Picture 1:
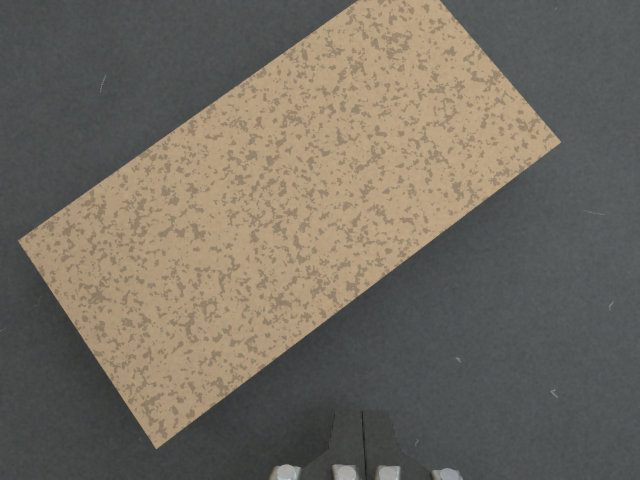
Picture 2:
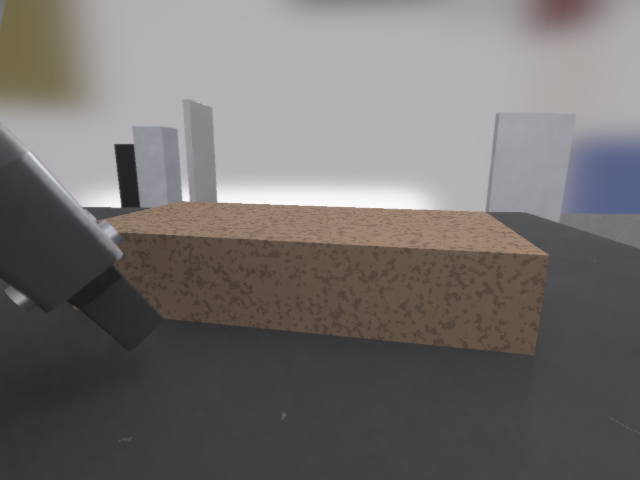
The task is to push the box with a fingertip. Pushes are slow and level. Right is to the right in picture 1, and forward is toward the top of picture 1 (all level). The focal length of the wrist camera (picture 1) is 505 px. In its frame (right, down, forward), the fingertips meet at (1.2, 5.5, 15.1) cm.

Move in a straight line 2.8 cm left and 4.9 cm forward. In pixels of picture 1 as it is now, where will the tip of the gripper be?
(269, 259)

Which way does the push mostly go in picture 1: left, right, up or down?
up

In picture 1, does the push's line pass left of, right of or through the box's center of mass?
Left of it

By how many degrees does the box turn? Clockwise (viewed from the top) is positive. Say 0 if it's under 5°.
17

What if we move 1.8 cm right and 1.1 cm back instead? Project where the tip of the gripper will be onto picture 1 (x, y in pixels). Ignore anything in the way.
(422, 461)

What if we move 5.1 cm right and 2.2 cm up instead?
(567, 441)
